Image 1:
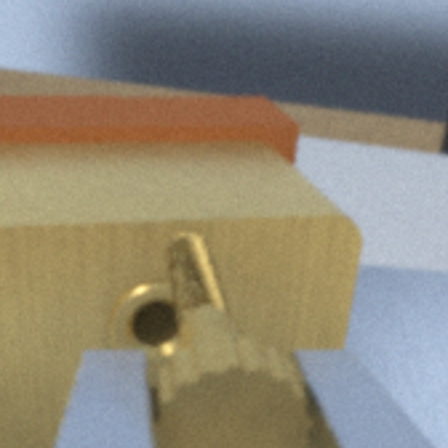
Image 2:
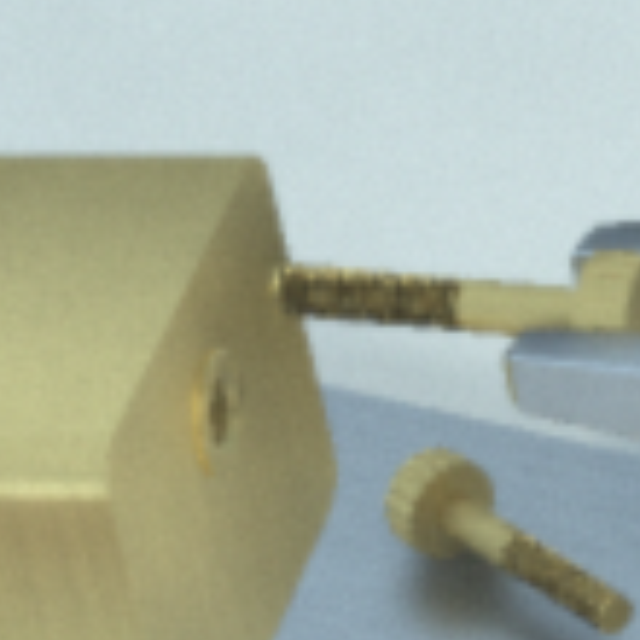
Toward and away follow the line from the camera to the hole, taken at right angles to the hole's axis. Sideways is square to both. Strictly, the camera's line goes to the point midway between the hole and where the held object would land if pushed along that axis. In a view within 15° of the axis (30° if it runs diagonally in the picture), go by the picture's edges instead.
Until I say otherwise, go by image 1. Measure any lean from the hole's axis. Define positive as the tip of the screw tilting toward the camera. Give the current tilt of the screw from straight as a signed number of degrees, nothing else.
-5
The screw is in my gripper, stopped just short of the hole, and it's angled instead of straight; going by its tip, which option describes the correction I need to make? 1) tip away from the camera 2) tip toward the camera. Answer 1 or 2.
2
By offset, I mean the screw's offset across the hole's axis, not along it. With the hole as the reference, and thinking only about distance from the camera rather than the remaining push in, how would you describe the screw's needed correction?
Further from the camera
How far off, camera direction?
13.0 mm too close to the camera.
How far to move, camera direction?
13.0 mm away from the camera.
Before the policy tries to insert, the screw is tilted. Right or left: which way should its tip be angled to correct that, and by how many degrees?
Left, 7 degrees
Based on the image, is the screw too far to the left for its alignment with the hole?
No
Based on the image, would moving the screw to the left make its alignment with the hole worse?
No
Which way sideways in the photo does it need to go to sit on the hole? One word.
left
